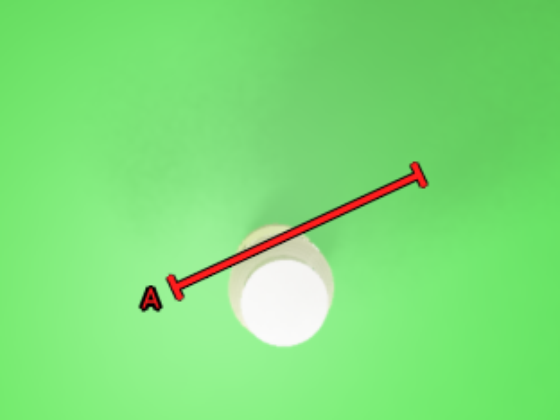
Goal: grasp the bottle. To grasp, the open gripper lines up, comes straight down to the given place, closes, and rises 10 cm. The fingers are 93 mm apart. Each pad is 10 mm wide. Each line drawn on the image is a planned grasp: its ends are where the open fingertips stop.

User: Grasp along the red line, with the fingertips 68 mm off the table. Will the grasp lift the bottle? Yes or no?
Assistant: No
